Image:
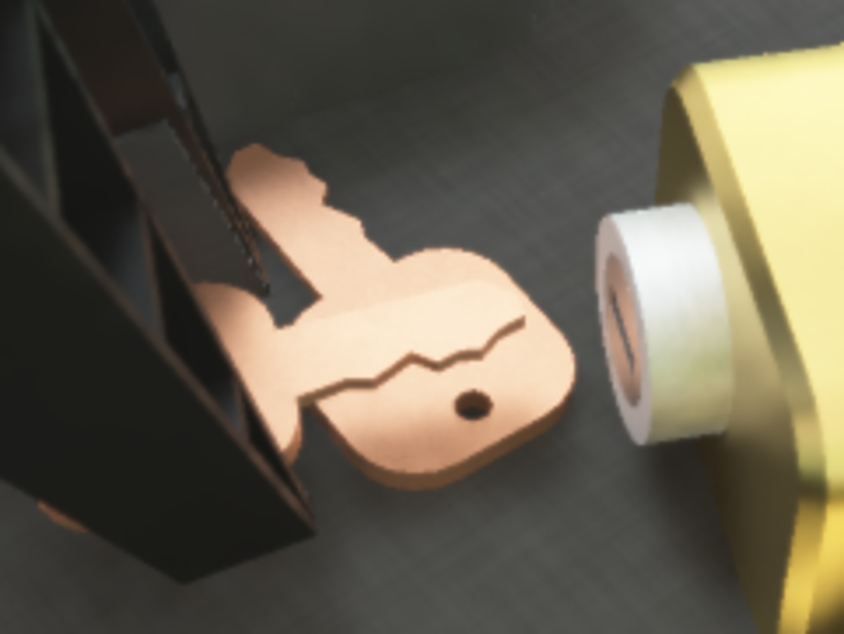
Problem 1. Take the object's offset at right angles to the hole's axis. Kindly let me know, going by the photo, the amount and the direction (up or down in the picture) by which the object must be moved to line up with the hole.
Down, 3.3 mm

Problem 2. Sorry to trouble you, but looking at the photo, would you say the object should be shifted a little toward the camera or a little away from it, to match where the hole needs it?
toward

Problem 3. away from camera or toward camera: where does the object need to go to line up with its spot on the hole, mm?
toward camera, 7.5 mm

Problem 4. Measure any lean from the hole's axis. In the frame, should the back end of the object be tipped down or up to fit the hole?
up

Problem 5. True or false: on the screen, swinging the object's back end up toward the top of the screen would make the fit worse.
False
